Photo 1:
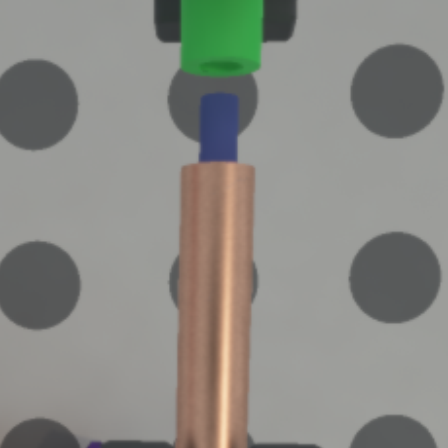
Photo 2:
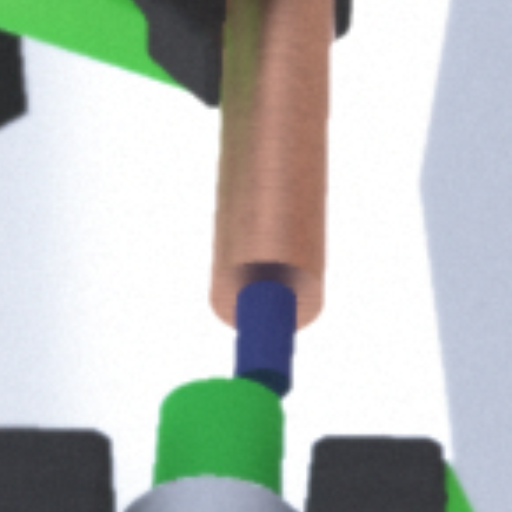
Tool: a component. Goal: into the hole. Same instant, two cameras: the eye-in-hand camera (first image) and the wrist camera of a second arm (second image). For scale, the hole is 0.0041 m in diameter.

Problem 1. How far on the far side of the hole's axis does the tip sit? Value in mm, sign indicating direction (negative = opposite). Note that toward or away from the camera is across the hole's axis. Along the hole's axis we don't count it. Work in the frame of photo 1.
+2.2

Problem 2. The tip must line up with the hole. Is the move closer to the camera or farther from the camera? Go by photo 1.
Closer

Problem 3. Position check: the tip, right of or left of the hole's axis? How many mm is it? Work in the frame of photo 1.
0.0 mm

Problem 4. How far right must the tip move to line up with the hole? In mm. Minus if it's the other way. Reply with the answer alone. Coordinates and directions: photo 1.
0.0

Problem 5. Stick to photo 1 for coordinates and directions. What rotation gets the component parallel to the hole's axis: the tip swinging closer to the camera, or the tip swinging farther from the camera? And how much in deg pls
0°
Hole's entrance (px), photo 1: (220,66)
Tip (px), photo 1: (219,97)
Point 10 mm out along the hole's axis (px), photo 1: (217,180)
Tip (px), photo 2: (262,386)
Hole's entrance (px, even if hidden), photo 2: (222,415)
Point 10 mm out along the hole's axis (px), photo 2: (231,281)
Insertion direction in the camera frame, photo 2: [-0.08, 0.85, -0.52]
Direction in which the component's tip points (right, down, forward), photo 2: [-0.07, 0.85, -0.52]
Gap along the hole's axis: 2.2 mm
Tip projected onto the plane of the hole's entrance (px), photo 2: (261,417)
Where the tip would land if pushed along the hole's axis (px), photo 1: (220,72)

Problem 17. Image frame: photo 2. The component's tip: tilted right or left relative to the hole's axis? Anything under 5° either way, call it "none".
none

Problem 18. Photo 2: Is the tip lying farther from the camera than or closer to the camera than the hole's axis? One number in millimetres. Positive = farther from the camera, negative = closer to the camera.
0.0
